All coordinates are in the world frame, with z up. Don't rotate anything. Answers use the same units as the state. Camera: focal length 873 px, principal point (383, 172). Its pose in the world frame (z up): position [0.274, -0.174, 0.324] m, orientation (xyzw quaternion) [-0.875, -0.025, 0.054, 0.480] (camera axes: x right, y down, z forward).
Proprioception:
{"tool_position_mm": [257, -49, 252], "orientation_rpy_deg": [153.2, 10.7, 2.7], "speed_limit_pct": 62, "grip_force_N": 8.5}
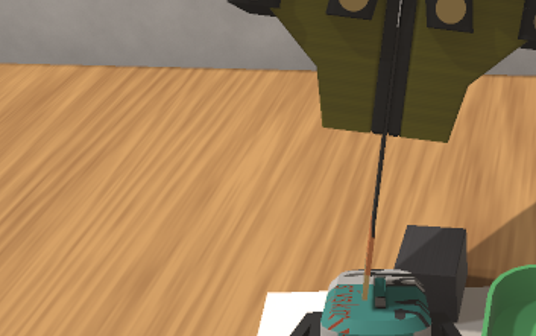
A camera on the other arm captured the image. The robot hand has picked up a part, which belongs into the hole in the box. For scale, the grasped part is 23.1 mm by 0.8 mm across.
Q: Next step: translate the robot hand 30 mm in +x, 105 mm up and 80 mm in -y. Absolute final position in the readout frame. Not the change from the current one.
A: [287, -129, 357]
